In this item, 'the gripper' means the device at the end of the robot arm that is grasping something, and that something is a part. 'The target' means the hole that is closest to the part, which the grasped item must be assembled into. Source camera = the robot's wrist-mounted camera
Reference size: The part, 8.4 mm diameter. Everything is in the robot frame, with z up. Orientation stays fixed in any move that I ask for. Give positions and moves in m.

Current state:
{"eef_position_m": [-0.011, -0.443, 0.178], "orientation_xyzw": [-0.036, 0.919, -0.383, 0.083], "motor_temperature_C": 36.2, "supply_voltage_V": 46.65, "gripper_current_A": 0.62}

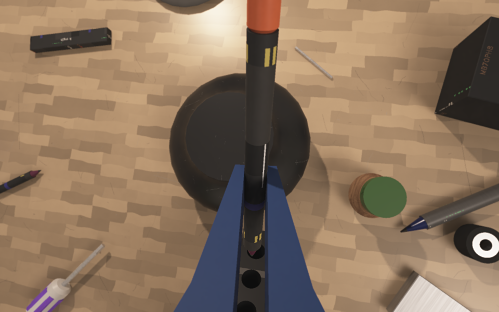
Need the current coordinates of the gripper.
[-0.011, -0.443, 0.178]
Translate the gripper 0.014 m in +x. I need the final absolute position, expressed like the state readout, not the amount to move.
[0.003, -0.443, 0.178]
